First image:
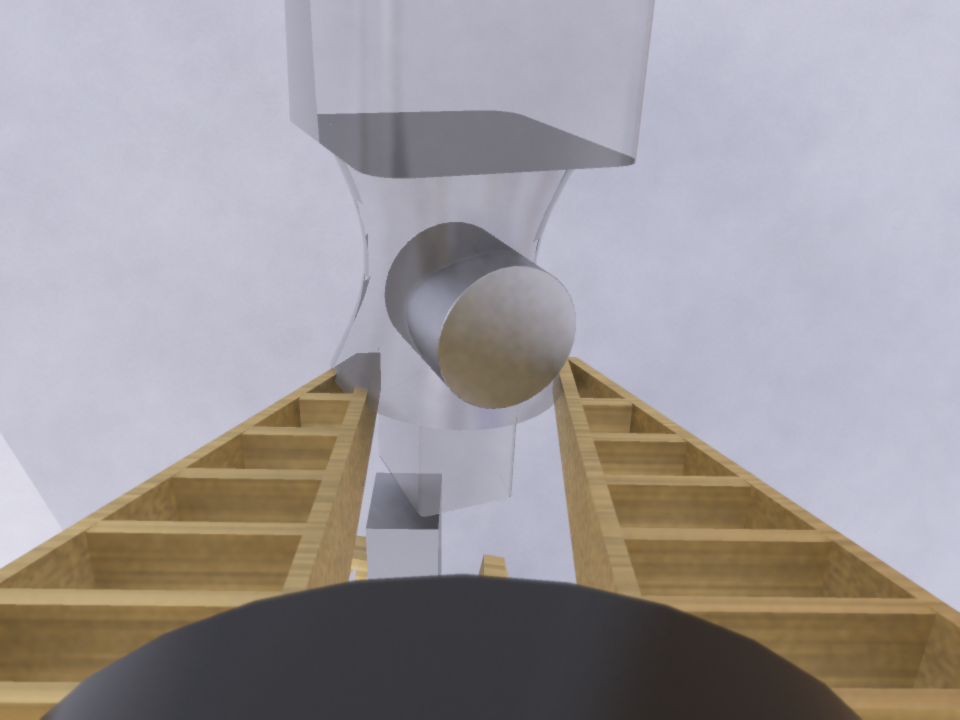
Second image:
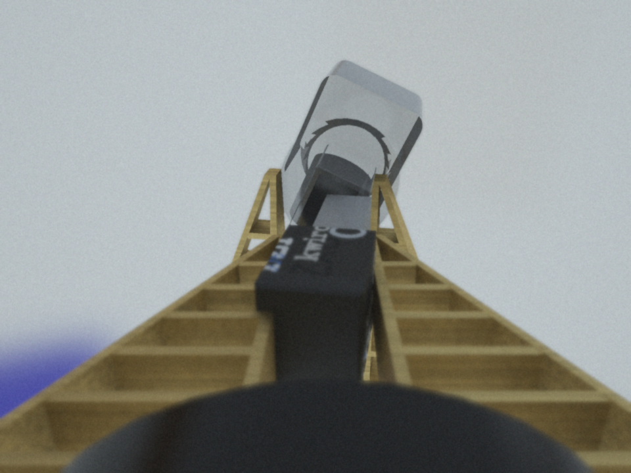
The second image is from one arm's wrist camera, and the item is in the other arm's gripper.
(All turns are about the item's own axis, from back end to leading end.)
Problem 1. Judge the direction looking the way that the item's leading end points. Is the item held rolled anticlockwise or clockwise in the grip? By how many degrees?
anticlockwise, 24°
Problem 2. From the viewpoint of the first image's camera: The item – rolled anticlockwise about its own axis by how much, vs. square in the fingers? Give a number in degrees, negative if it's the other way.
24
